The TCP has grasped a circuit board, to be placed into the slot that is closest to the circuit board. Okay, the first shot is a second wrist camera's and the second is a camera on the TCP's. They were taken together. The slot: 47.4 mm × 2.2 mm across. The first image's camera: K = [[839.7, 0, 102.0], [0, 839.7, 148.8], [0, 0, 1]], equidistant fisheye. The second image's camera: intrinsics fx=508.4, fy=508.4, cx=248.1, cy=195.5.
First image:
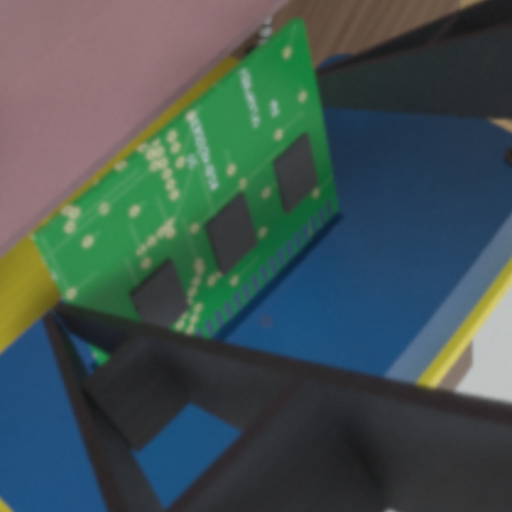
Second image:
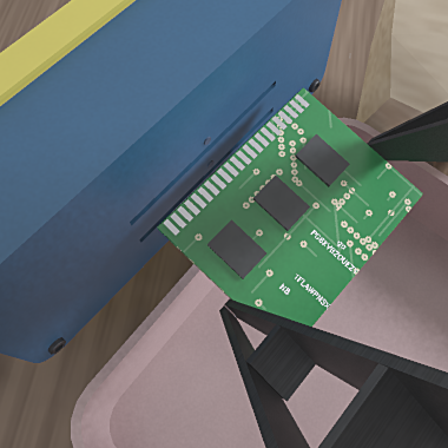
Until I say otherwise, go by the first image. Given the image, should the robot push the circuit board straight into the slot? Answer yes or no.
No. Tilt the circuit board's back end 6 degrees to the right and 8 degrees nearer to the camera, pivoting on its leading end. Move the circuit board 0.001 m to the right and 0.002 m further from the camera. Then guide it straight in.
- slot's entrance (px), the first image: (247, 308)
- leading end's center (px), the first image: (239, 304)
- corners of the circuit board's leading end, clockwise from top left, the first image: (125, 406), (329, 208), (337, 211), (132, 412)
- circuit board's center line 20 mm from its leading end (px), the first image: (210, 212)
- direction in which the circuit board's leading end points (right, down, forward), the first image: [0.30, 0.74, 0.60]
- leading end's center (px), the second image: (234, 153)
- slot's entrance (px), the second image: (207, 149)
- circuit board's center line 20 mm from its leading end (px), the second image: (301, 215)
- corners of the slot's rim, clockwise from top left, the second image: (129, 222), (275, 80), (275, 86), (131, 225)
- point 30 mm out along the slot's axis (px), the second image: (314, 232)
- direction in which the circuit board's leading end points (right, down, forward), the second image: [-0.73, -0.68, 0.10]
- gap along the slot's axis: 0.006 m
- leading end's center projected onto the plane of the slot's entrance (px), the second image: (215, 139)
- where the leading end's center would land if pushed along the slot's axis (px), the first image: (241, 323)
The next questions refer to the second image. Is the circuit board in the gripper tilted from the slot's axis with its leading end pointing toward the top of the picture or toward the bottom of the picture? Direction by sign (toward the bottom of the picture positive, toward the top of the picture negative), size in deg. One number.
-5
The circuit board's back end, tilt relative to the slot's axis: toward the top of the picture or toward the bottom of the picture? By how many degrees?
5 degrees down
